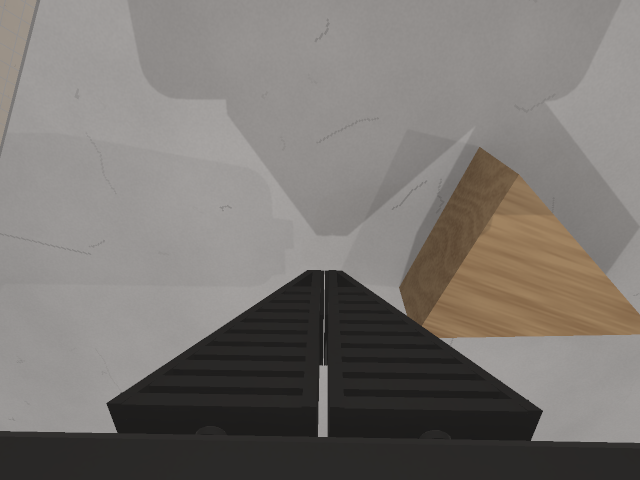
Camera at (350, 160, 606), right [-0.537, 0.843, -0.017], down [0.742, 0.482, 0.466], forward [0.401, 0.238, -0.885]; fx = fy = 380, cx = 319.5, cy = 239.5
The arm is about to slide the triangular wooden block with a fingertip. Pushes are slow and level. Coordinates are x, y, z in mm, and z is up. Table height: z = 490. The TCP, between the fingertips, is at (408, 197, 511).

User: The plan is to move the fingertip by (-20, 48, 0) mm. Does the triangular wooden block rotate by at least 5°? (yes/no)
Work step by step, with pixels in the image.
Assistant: The push goes from (324, 294) to (487, 318).
In the image, it goes mostly right.
The center of mass is at (509, 265). Projected to the push's height, it's at (520, 279).
The push's line passes below the center of mass.
Pushing right, below the center of mass, turns it counterclockwise.
Answer: yes

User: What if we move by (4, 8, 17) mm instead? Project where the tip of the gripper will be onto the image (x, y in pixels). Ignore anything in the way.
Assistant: (340, 353)
